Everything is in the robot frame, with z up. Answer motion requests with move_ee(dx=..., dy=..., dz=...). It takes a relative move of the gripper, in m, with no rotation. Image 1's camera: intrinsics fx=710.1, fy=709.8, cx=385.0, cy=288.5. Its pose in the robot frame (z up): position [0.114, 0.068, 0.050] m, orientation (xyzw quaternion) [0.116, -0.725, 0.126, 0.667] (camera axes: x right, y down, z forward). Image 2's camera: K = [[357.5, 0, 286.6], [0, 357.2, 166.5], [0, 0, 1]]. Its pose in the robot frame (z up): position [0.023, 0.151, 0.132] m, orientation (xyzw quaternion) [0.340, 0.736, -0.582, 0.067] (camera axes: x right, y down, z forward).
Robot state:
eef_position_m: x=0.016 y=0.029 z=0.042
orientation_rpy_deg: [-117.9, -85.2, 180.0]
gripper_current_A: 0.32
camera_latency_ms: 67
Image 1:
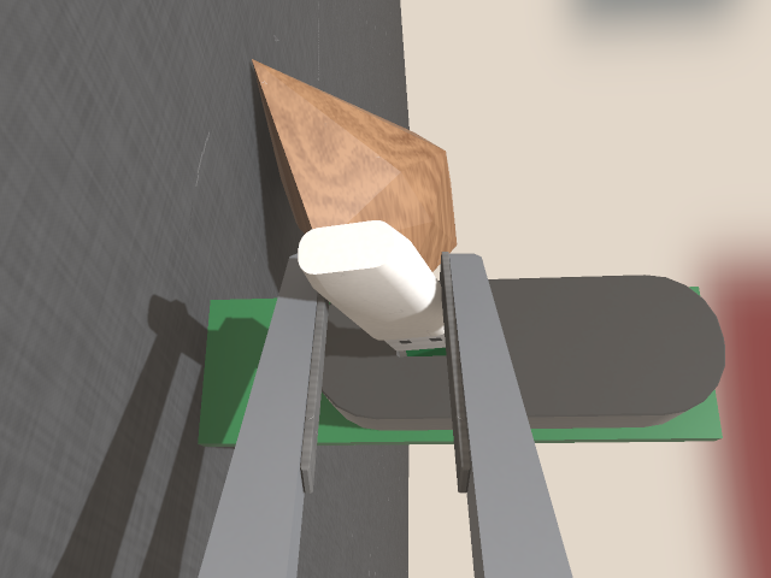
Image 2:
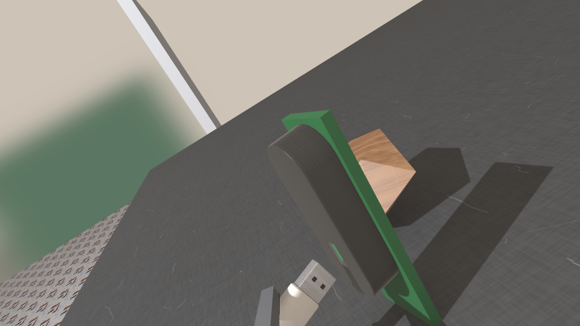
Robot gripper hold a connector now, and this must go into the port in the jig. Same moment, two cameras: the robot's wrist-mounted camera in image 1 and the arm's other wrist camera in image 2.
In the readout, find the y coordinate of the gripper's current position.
0.029
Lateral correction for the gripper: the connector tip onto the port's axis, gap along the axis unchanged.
move_ee(dx=0.000, dy=-0.001, dz=0.000)
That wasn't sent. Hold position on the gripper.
move_ee(dx=0.000, dy=0.000, dz=0.000)
